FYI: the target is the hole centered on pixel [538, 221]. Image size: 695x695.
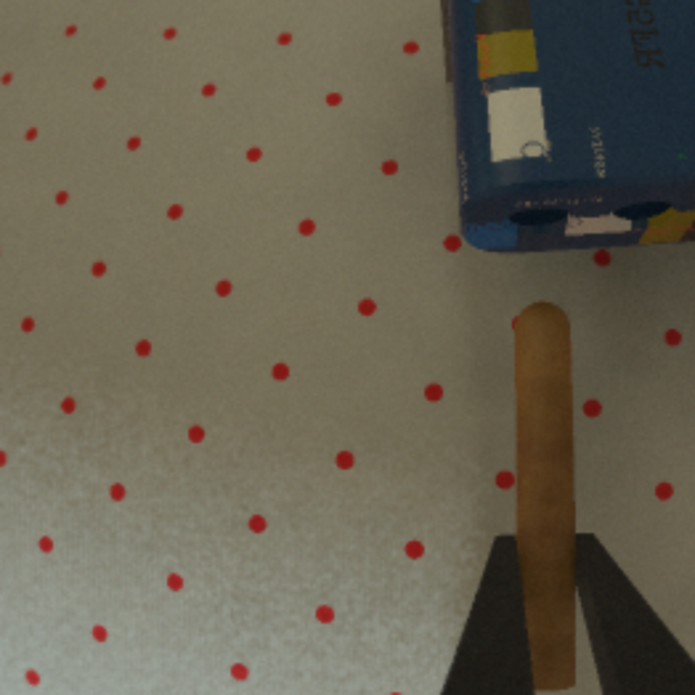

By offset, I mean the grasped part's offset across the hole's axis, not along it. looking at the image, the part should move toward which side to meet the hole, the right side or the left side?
the right side
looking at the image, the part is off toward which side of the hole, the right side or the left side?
the left side
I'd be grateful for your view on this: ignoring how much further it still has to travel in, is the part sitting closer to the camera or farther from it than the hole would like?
farther
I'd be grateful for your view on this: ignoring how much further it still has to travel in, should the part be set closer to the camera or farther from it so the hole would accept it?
closer
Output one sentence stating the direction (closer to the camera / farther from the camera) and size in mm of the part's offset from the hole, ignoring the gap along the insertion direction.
The part is 11 mm farther from the camera.
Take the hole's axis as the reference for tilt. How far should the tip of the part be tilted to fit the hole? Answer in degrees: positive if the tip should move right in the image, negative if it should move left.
-3°
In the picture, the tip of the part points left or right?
right
